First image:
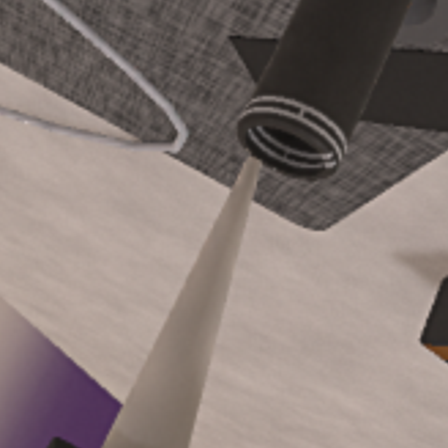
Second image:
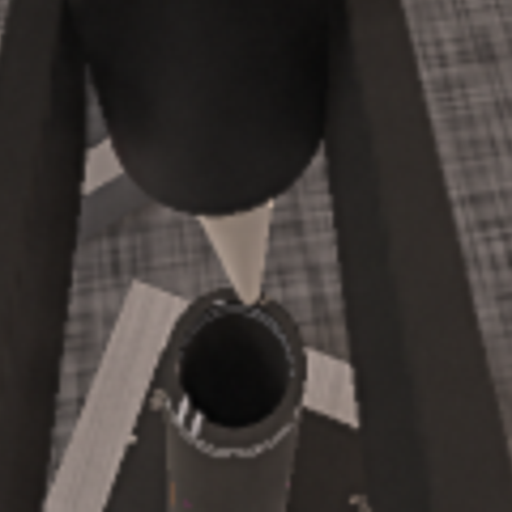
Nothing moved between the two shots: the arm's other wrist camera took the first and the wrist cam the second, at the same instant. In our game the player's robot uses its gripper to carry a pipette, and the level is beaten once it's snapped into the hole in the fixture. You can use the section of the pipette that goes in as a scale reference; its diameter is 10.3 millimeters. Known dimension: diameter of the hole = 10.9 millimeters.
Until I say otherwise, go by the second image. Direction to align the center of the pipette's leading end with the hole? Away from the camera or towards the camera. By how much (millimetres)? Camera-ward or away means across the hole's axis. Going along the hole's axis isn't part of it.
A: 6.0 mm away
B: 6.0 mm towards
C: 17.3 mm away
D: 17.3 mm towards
B

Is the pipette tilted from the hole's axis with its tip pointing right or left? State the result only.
right

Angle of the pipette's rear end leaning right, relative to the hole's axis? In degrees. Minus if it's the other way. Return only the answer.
-4

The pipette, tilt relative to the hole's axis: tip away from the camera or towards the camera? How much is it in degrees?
2 degrees away
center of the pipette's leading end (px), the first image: [254, 161]
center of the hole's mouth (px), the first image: [284, 152]
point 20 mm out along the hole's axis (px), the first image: [218, 290]
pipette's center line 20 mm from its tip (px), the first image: [202, 299]
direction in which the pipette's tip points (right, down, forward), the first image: [0.36, -0.87, 0.34]
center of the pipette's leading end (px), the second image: [249, 292]
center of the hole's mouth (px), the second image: [235, 362]
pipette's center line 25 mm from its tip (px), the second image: [233, 195]
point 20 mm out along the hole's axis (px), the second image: [239, 283]
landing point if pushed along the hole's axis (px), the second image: [249, 294]
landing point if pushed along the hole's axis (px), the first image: [255, 158]

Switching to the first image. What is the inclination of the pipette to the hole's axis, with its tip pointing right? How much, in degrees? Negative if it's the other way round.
-5
